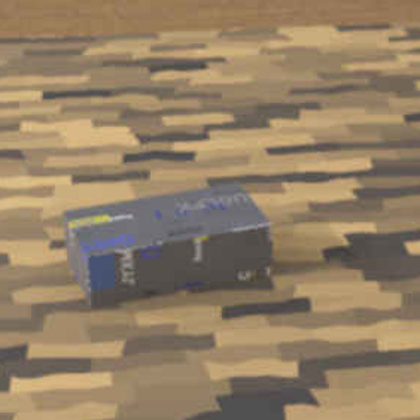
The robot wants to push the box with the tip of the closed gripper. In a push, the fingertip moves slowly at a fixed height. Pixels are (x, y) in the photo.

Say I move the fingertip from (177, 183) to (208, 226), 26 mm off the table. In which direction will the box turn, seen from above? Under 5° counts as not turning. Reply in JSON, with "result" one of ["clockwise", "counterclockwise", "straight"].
{"result": "clockwise"}
